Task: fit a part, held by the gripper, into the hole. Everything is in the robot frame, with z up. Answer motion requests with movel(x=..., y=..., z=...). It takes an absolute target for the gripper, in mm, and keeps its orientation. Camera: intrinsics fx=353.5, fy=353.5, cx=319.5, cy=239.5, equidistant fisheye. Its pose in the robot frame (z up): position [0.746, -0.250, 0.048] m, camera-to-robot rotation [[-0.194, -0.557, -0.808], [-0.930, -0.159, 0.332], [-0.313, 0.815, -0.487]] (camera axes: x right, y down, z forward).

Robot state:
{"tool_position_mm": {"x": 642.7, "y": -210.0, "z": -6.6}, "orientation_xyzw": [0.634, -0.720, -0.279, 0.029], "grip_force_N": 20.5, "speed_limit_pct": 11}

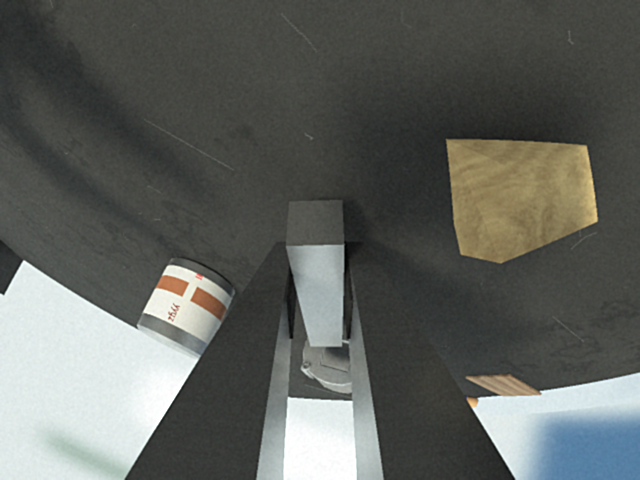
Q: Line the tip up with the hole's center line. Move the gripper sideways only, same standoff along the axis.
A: movel(x=642.7, y=-214.0, z=-2.1)
